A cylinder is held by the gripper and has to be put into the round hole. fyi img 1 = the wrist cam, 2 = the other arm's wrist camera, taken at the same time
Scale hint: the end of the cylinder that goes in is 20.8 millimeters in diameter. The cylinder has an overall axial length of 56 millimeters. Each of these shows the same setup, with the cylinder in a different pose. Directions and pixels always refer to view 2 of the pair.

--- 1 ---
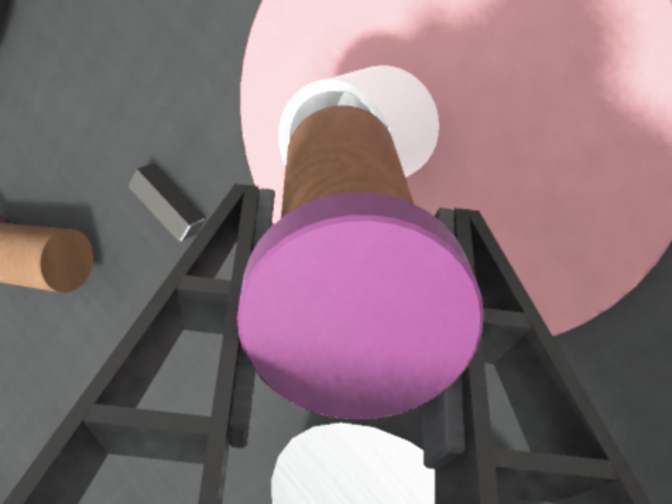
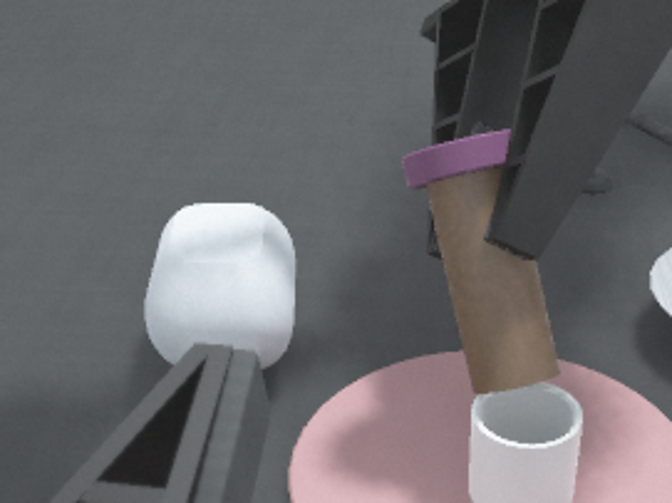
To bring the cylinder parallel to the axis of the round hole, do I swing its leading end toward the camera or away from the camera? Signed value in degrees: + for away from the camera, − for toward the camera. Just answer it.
27
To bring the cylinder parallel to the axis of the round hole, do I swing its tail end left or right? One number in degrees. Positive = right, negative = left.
17
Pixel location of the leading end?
(516, 382)
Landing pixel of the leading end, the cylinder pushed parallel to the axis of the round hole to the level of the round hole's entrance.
(515, 401)
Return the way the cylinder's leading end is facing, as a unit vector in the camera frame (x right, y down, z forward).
[0.22, 0.96, 0.15]

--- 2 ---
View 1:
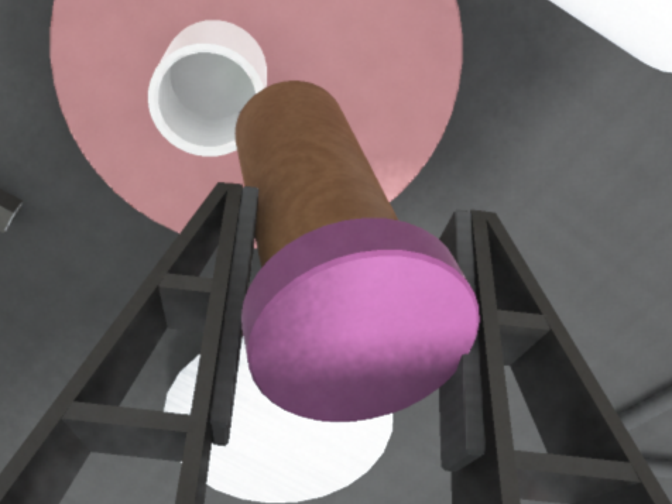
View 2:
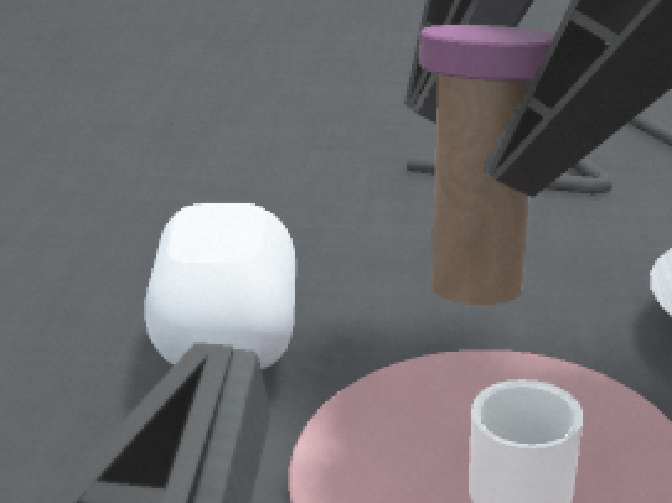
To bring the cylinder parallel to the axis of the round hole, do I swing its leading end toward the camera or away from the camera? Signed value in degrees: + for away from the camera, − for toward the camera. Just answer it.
11
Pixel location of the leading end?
(477, 288)
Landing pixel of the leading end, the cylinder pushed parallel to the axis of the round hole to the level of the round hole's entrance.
(472, 378)
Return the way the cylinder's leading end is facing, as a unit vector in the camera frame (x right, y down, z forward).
[-0.05, 0.90, 0.44]
